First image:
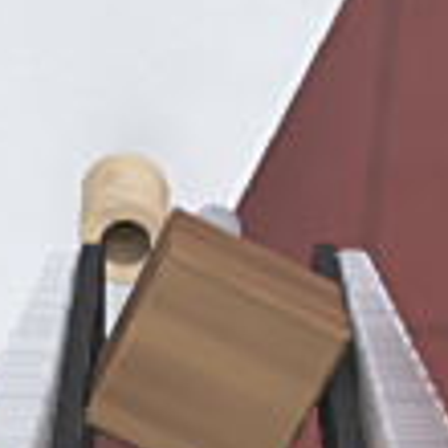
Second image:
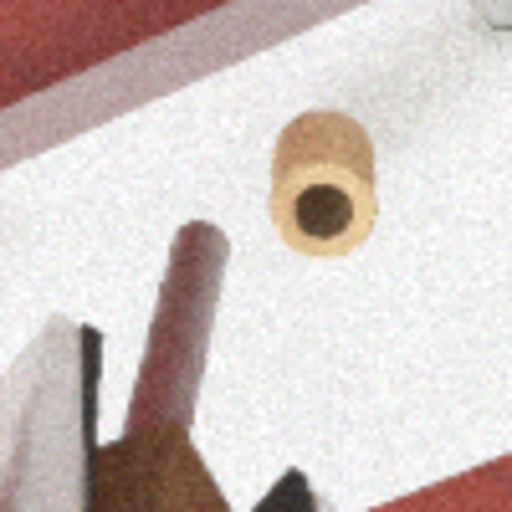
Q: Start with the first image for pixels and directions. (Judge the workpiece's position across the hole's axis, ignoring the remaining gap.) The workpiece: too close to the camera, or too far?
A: Too close
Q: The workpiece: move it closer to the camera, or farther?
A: Farther
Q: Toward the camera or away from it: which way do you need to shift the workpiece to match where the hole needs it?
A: Away
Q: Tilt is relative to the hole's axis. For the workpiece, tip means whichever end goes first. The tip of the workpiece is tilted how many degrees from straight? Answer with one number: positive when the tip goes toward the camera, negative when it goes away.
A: -11°
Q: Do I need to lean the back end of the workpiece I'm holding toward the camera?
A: No.
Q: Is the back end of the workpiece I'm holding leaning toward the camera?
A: Yes.
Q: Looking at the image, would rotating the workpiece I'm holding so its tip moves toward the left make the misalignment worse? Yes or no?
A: No
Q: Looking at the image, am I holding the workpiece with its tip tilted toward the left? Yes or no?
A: No
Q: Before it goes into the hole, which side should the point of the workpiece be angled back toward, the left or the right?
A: It should be angled back toward the left.
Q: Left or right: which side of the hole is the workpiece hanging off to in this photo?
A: right
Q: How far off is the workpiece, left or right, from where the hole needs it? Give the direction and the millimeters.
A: 8.7 mm right
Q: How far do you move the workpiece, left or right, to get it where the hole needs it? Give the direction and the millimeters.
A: 8.7 mm left
